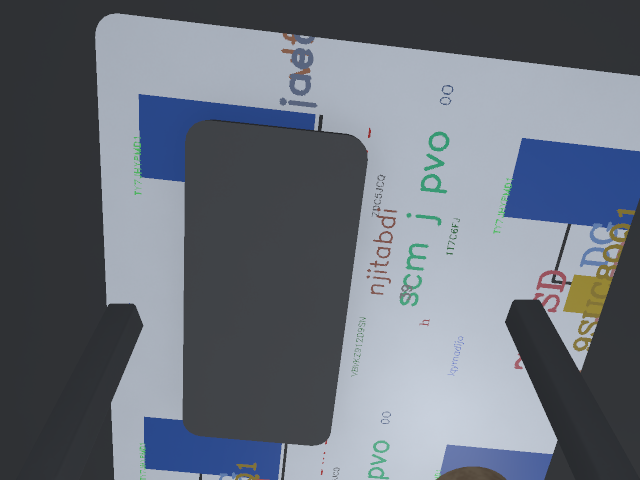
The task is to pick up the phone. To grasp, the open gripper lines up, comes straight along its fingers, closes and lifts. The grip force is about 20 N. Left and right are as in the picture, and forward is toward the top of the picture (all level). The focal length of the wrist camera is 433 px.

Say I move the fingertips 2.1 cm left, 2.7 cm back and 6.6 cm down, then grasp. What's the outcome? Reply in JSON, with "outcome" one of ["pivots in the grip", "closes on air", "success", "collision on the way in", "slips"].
{"outcome": "success"}
